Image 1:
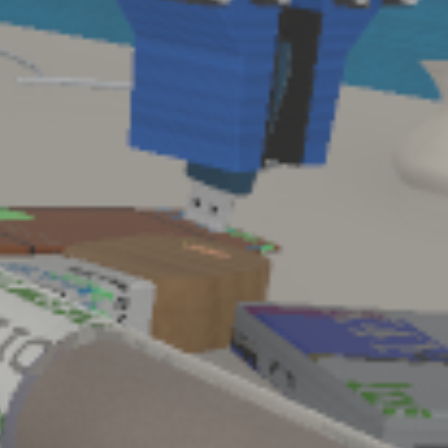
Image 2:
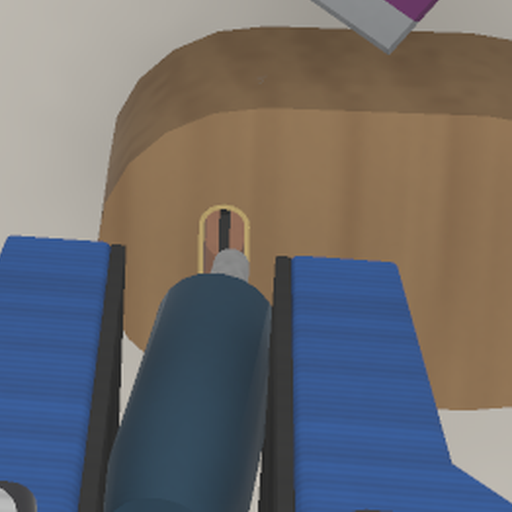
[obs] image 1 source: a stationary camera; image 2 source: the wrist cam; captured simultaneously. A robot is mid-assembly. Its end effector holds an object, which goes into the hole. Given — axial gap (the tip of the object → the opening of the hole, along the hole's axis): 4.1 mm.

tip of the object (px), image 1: x=203, y=225
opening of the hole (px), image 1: x=205, y=250
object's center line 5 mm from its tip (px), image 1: x=213, y=196
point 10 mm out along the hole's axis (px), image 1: x=213, y=190
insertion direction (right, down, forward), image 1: [-0.12, 0.97, 0.23]
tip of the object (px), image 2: x=229, y=301
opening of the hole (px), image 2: x=223, y=260
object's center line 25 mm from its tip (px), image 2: x=176, y=499
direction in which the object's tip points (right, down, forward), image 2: [0.19, -0.22, 0.96]
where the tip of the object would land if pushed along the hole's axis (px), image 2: x=230, y=267
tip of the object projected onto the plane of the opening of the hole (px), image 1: x=200, y=249

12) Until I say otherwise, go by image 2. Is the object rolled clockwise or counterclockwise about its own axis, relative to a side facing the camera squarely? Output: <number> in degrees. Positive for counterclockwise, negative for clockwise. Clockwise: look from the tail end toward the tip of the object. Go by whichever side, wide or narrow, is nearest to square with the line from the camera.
10

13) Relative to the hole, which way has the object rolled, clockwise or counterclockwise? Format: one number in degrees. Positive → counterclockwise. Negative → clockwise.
-2

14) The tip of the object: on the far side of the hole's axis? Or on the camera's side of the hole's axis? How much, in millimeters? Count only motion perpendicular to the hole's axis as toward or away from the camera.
far side, 1 mm

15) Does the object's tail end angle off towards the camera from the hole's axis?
yes

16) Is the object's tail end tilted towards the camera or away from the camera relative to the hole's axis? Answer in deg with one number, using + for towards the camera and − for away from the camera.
7

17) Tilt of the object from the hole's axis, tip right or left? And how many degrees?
right, 6°

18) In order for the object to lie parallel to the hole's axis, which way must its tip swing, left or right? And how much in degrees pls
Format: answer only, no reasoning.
left, 6°

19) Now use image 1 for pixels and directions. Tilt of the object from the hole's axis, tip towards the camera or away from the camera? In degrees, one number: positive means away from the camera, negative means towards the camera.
-1
